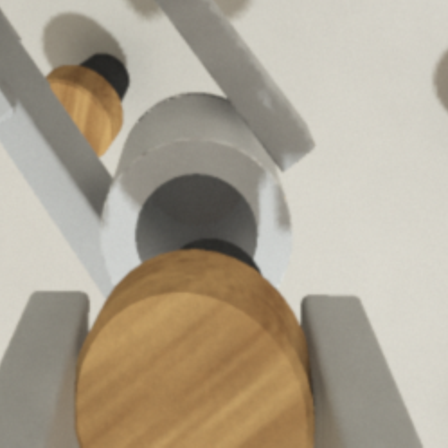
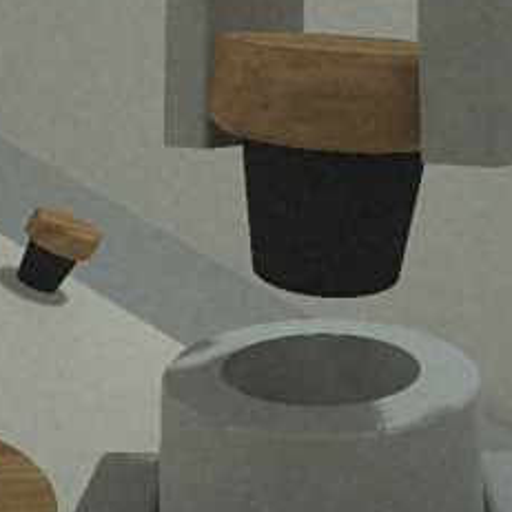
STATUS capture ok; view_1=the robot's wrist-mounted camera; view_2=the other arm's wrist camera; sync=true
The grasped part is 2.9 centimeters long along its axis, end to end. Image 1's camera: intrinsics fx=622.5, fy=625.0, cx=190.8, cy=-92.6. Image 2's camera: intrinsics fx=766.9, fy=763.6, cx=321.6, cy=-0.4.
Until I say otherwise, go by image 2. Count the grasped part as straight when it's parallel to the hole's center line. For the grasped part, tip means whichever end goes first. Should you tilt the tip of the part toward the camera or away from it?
toward
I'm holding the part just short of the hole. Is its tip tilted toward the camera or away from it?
Away from the camera.
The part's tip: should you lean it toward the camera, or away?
toward
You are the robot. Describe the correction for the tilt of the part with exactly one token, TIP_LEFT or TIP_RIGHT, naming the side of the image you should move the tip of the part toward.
TIP_RIGHT
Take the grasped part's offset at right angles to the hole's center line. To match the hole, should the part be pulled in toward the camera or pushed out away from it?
Pulled in
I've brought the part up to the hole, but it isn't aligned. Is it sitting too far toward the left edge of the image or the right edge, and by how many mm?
The right edge, 0.7 mm
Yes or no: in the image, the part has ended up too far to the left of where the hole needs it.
No
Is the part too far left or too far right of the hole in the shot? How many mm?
Right, 0.7 mm
